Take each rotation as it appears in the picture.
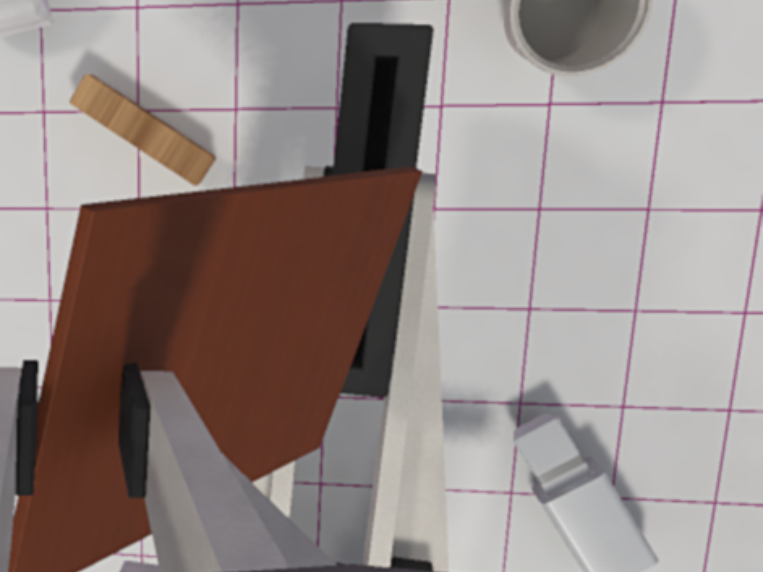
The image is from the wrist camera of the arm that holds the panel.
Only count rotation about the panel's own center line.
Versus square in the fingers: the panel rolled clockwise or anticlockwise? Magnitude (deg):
13.3 deg clockwise

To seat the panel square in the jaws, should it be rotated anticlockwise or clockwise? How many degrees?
13.3 deg anticlockwise
